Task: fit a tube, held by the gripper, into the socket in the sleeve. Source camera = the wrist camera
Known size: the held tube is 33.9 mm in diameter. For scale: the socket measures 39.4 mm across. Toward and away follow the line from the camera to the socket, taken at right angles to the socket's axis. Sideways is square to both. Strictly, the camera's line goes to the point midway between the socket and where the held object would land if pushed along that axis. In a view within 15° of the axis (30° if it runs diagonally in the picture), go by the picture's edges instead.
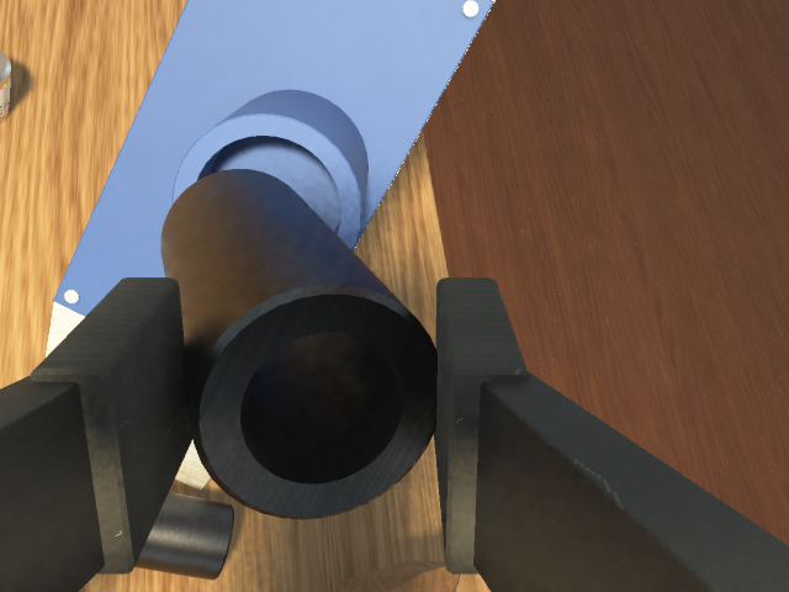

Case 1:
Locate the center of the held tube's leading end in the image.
(240, 245)
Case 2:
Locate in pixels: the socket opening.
(267, 210)
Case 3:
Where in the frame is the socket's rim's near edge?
(305, 147)
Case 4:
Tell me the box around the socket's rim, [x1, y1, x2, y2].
[192, 136, 340, 279]
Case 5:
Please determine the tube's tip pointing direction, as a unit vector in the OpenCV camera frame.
[-0.30, -0.31, 0.90]
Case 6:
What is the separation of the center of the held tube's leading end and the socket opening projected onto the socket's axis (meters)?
0.039 m
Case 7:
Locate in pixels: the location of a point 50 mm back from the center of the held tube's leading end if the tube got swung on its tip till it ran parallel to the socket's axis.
(186, 332)
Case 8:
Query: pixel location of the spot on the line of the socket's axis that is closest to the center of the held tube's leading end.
(241, 252)
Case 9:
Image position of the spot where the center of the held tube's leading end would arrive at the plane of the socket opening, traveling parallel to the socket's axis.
(266, 203)
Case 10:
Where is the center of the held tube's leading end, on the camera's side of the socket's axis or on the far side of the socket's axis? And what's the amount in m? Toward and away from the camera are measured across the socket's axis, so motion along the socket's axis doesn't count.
camera's side, 0.001 m
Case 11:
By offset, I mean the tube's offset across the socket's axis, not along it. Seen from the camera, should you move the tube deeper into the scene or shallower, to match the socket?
Deeper
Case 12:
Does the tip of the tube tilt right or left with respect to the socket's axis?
left
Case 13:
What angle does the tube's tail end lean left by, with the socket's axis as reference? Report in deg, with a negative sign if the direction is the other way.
-14
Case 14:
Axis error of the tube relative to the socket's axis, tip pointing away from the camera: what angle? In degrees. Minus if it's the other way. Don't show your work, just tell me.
10
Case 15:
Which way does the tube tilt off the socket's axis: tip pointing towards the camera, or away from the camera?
away
